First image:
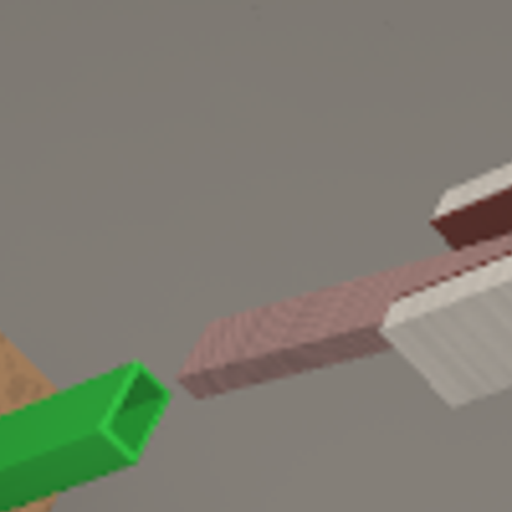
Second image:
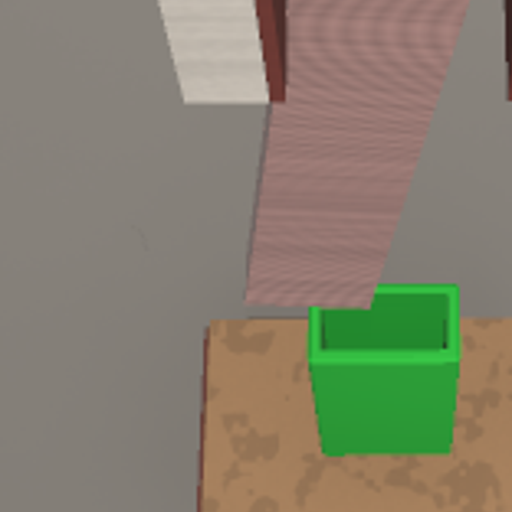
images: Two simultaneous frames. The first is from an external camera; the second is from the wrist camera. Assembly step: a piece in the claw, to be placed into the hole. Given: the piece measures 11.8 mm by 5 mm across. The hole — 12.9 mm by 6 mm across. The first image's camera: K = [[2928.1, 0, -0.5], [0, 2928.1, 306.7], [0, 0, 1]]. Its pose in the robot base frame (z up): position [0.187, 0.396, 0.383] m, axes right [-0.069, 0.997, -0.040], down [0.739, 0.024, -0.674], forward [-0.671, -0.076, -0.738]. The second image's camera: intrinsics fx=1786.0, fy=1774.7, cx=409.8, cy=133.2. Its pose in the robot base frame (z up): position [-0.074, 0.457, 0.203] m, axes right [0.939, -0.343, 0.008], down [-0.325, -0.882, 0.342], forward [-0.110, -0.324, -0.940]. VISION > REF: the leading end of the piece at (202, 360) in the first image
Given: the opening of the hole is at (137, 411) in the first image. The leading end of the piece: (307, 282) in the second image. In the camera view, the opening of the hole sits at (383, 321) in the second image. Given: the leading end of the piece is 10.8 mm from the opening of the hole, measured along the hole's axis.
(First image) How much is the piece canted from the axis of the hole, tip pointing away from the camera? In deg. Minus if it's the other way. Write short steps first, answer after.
If it were straight, the piece would be seen about 46° from end-on
It's seen about 40° from end-on
Its rear end leans 46 - 40 = 6° closer to the camera, so its tip points farther from the camera
Answer: 6
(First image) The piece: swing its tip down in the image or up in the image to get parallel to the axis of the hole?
Down
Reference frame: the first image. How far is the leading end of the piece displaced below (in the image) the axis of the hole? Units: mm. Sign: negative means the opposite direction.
-3.5
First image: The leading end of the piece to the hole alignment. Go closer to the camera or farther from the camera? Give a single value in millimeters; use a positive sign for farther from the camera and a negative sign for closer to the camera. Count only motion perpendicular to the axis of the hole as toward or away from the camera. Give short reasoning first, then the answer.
The first image: tip at (202, 360), hole at (137, 411)
The second image: tip at (307, 282), hole at (383, 321)
Let g be the gap along the axis, d the offset away from the first image's camera, and s the offset downward in the first image
s ≈ -3.5 mm
In the first image it looks 12.0 mm out along the axis: 0.7 g + 0.71 d = 12.0
In the second image it looks -7.1 mm across the axis (right is positive): -0.84 d + 0.54 s = -7.1
Solving: g = 10.9 mm, d = 6.2 mm
Answer: -6.2
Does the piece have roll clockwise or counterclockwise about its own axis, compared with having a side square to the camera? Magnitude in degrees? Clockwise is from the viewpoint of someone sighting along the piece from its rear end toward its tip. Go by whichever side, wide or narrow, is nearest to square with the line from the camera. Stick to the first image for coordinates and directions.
35° counterclockwise
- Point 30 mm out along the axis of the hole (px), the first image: (272, 358)
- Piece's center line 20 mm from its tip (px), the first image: (288, 337)
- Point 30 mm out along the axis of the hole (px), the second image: (381, 206)
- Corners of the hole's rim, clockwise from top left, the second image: (320, 293), (447, 293), (448, 349), (319, 350)
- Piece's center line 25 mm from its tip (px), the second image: (331, 175)
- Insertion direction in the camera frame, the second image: [-0.01, 0.42, 0.91]
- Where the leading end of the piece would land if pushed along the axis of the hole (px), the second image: (312, 319)
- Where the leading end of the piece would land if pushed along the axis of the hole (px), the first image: (155, 379)
